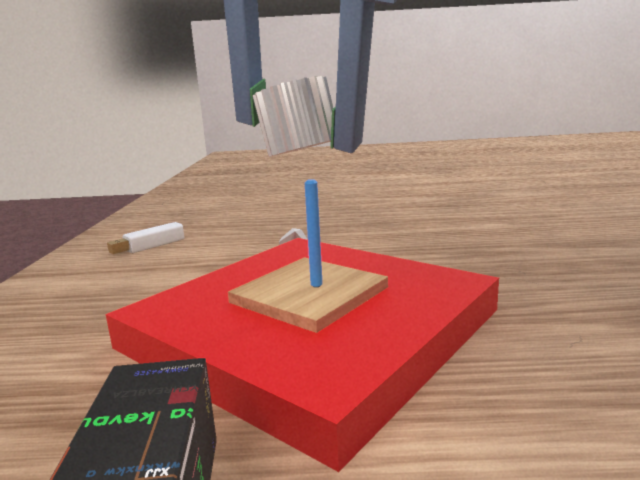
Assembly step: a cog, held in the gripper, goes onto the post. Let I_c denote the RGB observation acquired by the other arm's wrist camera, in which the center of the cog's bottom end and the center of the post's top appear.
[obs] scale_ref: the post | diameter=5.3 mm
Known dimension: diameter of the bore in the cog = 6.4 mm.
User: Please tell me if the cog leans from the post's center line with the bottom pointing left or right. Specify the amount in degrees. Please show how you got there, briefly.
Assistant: Bottom at (304, 147)
20 mm back along its center line: (292, 97)
If it were straight, that would be at (301, 95)
The difference has a component of 9.8 px left
At about 2.58 px/mm, that's 9.8 / 2.58 = 3.8 mm
Its top leans asin(3.8 / 20) = 11° that way, so its bottom points right
Answer: 11° right

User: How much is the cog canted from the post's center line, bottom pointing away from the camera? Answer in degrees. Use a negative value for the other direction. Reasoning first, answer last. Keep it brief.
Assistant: If it were straight, the cog would be seen about 83° from end-on
It's seen about 91° from end-on
Its top leans 91 - 83 = 8° away from the camera, so its bottom points towards the camera
Answer: -8

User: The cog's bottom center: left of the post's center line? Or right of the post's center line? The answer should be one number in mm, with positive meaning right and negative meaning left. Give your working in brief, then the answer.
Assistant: Bottom at (304, 147), post at (310, 180)
Gap along the axis ≈ 13.0 mm
Pushed straight on, it lands at (306, 179)
Its miss has a component of 4.1 px left
Scale that way ≈ 2.48 px/mm
Offset = 4.1 / 2.48 = 1.7 mm
Answer: -1.7

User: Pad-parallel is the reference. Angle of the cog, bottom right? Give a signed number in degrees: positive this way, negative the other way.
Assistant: 28

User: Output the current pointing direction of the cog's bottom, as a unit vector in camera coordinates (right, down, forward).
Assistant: [0.24, 0.96, 0.16]

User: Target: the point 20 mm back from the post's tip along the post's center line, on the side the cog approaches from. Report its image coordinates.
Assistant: (307, 129)
